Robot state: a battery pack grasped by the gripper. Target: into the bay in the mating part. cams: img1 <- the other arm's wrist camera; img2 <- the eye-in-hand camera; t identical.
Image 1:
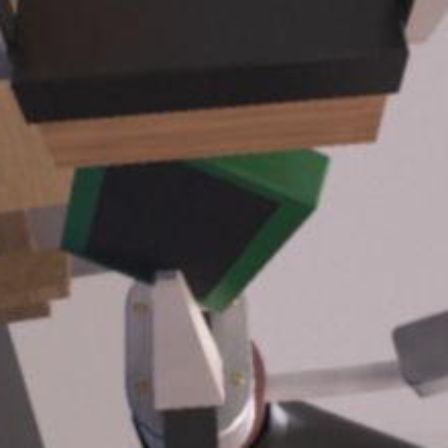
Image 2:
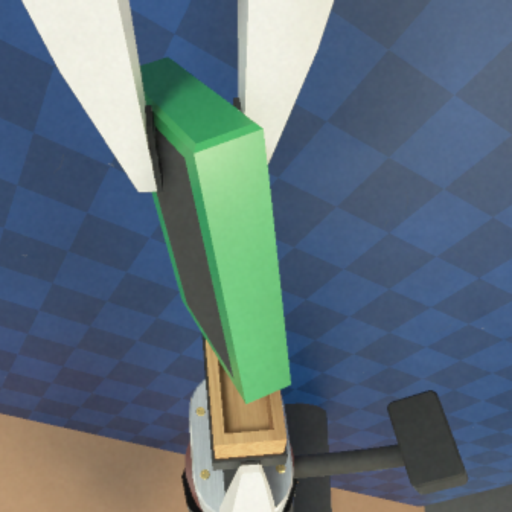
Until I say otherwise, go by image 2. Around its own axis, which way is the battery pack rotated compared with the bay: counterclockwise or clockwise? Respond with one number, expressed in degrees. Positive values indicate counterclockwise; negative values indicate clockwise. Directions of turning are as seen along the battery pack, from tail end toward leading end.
20.0

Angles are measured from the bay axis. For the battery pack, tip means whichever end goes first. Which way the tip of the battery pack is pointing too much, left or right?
It points too much to the right.

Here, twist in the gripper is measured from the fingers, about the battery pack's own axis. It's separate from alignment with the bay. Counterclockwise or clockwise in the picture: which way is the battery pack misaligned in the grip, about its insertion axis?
counterclockwise

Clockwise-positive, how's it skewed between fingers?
-18.9°

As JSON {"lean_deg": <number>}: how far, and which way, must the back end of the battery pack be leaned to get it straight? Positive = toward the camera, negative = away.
{"lean_deg": 17.5}

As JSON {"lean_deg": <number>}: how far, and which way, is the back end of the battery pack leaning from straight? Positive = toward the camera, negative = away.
{"lean_deg": -17.5}
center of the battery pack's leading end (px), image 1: [214, 132]
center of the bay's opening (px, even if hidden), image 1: [211, 109]
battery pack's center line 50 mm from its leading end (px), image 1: [168, 225]
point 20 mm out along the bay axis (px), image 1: [215, 166]
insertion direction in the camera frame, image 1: [-0.06, -0.42, -0.90]
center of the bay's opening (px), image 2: [240, 354]
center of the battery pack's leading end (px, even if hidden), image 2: [231, 340]
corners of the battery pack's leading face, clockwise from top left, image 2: [186, 303], [218, 290], [286, 386], [248, 402]
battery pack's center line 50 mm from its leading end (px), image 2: [204, 209]
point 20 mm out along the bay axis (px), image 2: [241, 326]
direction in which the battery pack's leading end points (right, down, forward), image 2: [0.17, 0.67, 0.72]
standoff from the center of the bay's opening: 11.4 mm
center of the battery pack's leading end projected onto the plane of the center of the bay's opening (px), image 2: [231, 356]
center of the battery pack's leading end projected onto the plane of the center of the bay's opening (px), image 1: [212, 97]
